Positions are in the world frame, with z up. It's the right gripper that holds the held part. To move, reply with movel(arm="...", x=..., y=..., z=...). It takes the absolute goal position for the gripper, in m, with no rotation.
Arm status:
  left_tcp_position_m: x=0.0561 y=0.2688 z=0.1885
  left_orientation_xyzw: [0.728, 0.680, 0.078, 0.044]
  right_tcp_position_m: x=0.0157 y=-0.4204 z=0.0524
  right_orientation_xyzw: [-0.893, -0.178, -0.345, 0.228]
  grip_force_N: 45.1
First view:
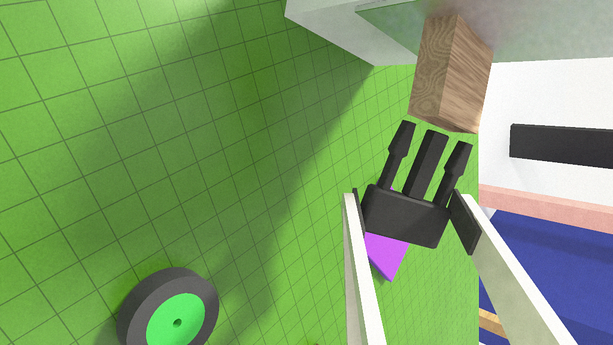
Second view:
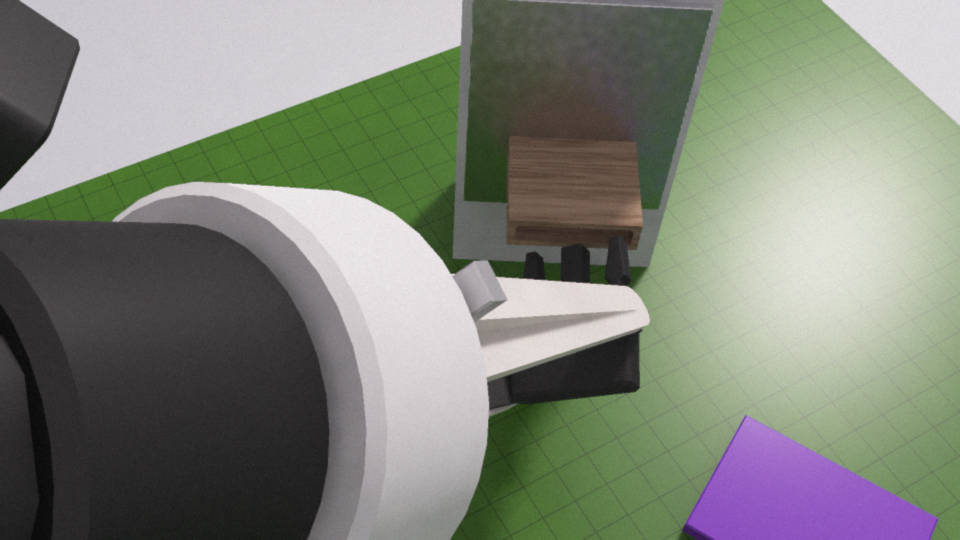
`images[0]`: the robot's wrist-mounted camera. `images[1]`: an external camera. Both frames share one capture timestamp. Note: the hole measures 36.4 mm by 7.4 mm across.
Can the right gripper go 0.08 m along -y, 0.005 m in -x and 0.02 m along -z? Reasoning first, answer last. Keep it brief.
Now at x=0.0157 y=-0.4204 z=0.0524
Move by x=-0.0050 y=-0.0800 z=-0.0200
x: 0.0157 - 0.0050 = 0.0107
y: -0.4204 - 0.0800 = -0.5004
z: 0.0524 - 0.0200 = 0.0324
Answer: movel(arm="right", x=0.0107, y=-0.5004, z=0.0324)
